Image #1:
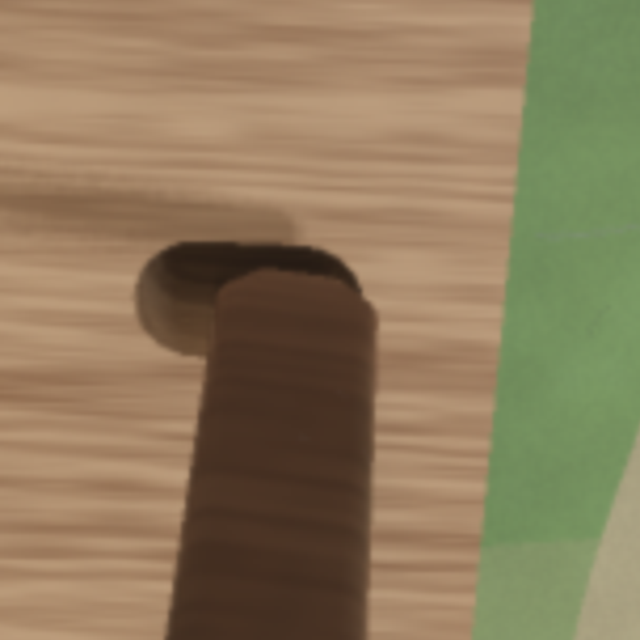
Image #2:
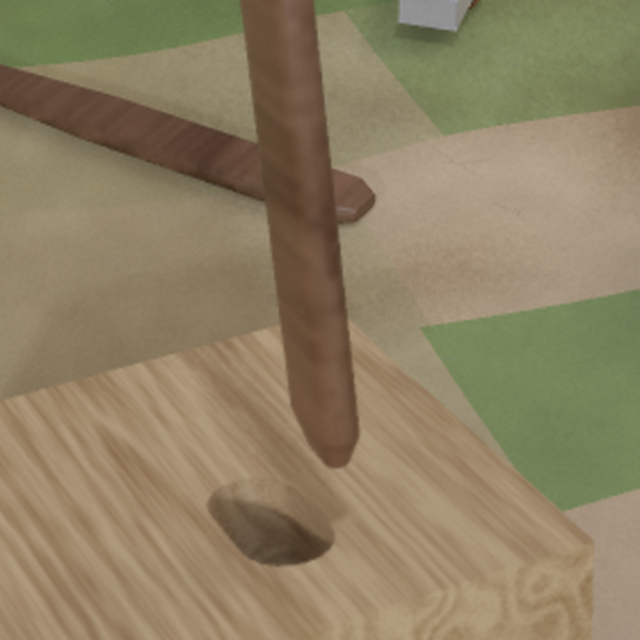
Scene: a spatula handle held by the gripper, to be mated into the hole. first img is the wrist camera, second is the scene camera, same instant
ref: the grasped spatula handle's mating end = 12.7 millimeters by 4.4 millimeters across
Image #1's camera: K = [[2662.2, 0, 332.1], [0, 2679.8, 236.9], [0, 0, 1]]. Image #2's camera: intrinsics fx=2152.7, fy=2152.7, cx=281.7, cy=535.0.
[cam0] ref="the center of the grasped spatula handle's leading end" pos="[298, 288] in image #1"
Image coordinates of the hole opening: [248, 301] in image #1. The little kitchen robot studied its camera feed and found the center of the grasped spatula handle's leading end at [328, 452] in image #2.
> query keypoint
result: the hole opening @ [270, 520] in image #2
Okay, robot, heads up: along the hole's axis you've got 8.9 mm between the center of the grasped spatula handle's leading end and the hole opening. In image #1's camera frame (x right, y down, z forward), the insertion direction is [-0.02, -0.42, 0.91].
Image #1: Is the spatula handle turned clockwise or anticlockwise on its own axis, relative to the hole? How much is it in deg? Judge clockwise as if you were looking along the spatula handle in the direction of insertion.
Clockwise, 5 degrees

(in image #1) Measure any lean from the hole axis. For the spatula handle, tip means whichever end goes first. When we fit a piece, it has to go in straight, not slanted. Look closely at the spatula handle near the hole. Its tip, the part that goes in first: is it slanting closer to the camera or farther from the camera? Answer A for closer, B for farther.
A

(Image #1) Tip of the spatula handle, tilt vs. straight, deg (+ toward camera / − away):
2°

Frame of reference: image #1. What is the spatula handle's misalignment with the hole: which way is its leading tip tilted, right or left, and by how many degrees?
Right, 3 degrees

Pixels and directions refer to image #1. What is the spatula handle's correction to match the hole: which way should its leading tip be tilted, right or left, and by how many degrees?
Left, 3 degrees

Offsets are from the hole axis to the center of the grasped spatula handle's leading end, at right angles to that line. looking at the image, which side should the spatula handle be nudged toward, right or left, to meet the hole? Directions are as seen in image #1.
left

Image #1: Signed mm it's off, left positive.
-4 mm

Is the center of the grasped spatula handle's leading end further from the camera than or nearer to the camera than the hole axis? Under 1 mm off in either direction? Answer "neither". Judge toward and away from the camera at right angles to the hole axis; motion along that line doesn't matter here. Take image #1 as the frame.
Nearer
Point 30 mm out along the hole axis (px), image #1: [244, 487]
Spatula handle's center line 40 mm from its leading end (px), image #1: [272, 576]
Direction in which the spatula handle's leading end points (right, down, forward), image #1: [0.03, -0.45, 0.89]
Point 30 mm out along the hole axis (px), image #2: [251, 273]
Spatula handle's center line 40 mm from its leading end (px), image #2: [287, 95]
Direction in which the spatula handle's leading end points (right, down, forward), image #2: [0.11, 0.85, 0.52]
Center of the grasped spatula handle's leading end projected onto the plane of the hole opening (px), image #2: [332, 522]
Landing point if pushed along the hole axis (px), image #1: [297, 239]
